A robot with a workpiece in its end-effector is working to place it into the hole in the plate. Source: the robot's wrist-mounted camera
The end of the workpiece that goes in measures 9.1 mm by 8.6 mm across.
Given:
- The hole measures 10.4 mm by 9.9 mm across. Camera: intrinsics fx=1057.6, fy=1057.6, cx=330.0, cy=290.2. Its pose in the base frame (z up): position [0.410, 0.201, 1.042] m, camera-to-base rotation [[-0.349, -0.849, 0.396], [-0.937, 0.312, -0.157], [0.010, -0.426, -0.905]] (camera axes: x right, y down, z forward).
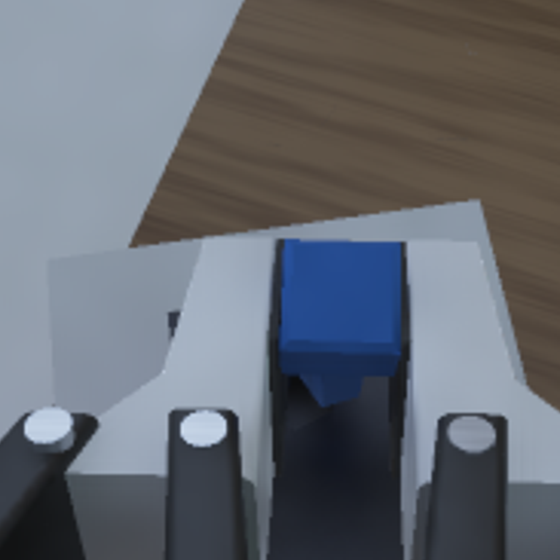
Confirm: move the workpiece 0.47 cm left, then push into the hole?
No. Swing the workpiece's upper end 5.3 deg away from the camera, pivoting on its tip. Twist it 10.5 deg counterclockwise, as seen from its upper end. Then make that move, and push it straight in.
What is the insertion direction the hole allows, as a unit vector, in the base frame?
[0.00, 0.00, -1.00]
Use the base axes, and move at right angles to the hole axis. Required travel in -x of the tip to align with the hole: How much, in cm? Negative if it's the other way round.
-0.19
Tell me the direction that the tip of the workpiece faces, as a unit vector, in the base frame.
[0.09, -0.02, -1.00]
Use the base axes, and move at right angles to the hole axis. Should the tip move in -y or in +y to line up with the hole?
+y
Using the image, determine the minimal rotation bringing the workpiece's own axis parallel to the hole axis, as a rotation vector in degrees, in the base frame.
[1, 5, 0]
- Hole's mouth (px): [300, 395]
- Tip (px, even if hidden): [332, 377]
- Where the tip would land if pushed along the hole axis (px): [331, 397]
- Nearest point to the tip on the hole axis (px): [300, 375]
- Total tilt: 5.4 deg
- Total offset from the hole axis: 0.47 cm
